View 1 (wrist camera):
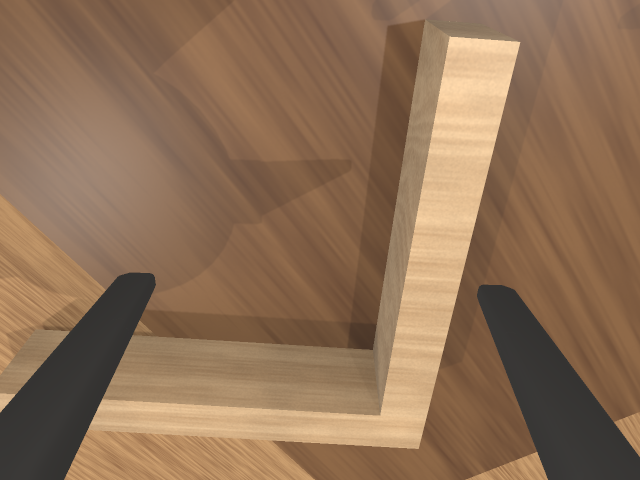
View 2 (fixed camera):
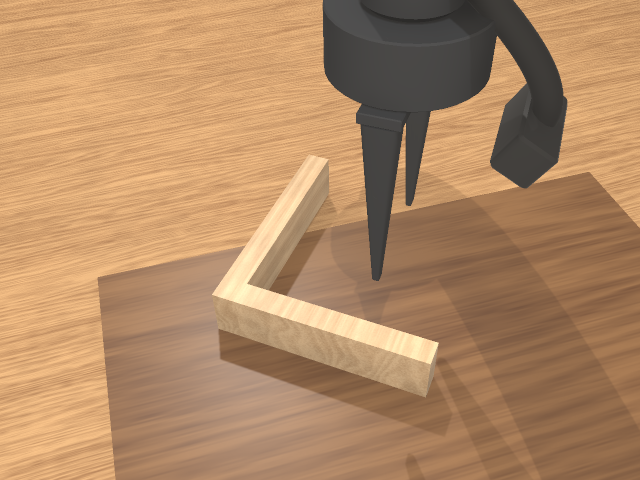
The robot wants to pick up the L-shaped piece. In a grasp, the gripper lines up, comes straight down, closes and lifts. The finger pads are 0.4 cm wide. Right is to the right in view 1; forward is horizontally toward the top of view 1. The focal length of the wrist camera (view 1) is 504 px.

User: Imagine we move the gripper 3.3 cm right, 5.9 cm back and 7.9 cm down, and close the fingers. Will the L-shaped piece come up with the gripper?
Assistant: Yes

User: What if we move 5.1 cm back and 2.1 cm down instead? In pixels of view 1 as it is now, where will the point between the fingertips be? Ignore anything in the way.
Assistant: (318, 394)
